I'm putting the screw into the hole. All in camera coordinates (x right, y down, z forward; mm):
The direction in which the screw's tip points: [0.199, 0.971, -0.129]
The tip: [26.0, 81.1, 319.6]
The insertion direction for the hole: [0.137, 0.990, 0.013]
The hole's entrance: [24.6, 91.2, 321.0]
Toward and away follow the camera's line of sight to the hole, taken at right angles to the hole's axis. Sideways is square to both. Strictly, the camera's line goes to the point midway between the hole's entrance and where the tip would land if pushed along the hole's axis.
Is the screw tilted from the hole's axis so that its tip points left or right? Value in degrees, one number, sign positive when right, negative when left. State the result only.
4
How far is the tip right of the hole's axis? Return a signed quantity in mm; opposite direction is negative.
3
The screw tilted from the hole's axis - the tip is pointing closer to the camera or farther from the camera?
Closer
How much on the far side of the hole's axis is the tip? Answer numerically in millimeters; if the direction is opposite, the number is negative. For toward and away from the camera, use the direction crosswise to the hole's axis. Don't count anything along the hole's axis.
-1
